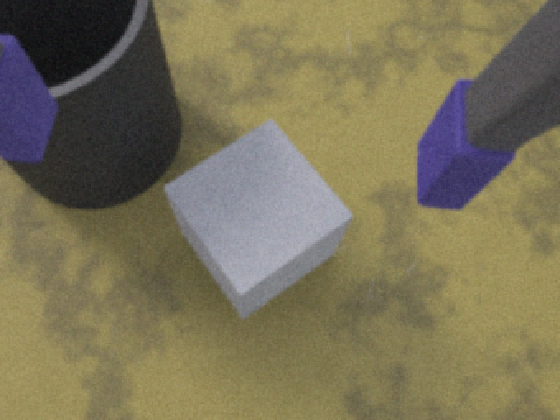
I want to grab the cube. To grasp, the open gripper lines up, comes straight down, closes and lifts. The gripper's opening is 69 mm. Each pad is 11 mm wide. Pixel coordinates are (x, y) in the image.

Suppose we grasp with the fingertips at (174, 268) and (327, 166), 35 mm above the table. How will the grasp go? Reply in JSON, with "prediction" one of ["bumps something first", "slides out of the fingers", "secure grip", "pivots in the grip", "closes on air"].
{"prediction": "secure grip"}
